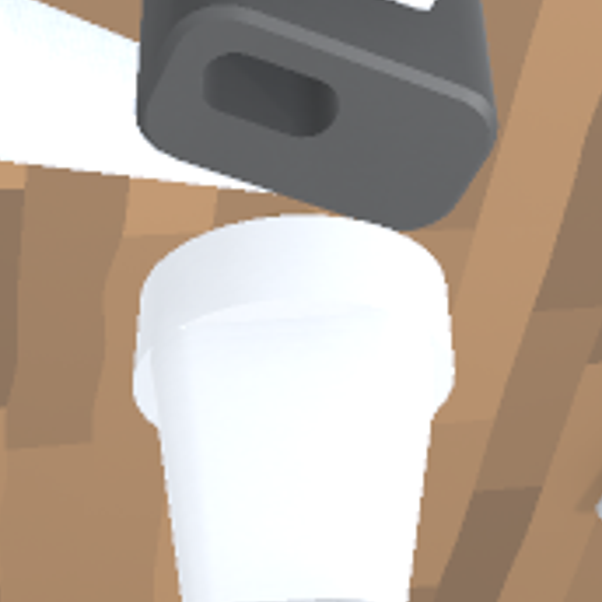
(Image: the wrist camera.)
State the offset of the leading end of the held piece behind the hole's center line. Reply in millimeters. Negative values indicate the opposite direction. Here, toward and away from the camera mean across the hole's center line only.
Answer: 5.4

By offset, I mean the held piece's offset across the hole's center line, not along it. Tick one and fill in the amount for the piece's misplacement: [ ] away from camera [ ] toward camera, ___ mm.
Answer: Away from camera, 5.4 mm

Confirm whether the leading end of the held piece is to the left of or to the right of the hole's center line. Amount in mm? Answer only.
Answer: right, 1.9 mm

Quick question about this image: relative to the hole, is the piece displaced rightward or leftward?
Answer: It's displaced rightward.

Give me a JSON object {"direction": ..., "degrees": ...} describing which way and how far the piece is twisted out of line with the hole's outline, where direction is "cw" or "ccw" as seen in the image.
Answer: {"direction": "ccw", "degrees": 29}

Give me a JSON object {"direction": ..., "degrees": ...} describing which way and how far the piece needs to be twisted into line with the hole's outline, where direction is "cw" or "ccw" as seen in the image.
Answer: {"direction": "cw", "degrees": 29}

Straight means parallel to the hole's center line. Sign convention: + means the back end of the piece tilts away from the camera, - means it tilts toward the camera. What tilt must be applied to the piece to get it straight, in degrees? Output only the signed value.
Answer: +6
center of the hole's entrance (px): (269, 95)
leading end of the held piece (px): (292, 223)
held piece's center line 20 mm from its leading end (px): (293, 367)
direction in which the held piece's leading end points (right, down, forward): [-0.01, -0.63, 0.77]

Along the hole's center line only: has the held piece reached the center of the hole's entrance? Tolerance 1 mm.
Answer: no
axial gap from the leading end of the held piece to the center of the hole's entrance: 11.1 mm
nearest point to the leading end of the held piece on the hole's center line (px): (270, 175)
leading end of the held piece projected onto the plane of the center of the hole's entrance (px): (291, 143)
